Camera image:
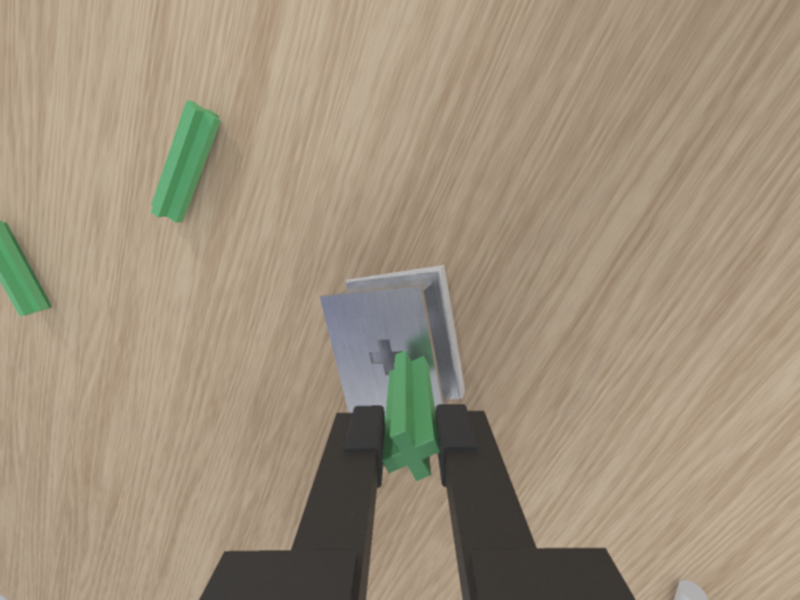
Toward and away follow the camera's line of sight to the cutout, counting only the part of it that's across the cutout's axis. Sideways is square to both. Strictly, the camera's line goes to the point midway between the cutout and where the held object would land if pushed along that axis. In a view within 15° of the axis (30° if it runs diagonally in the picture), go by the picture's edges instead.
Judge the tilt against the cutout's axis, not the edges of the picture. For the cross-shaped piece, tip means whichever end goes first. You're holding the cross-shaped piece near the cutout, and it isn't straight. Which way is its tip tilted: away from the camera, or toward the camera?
away

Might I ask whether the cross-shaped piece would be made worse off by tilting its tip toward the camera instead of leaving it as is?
No

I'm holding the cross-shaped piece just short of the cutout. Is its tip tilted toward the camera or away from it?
Away from the camera.

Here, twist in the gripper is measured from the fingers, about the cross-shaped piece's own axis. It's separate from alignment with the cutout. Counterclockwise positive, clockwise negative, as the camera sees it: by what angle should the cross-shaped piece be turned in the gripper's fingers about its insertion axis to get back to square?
-25°

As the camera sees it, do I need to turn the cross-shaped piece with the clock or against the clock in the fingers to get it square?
with

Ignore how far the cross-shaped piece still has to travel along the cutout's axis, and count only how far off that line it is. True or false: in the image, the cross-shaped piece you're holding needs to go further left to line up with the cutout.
True

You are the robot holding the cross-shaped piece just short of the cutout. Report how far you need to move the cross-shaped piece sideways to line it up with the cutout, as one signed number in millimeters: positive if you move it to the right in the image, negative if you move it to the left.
-10.0 mm

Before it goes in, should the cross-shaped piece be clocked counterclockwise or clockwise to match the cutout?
clockwise

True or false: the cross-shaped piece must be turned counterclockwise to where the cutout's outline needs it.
False

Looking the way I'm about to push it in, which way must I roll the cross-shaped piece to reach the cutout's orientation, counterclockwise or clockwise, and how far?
Clockwise, 16°.

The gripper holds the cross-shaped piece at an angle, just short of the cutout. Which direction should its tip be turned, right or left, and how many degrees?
Right, 14 degrees

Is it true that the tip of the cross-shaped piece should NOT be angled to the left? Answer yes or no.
yes
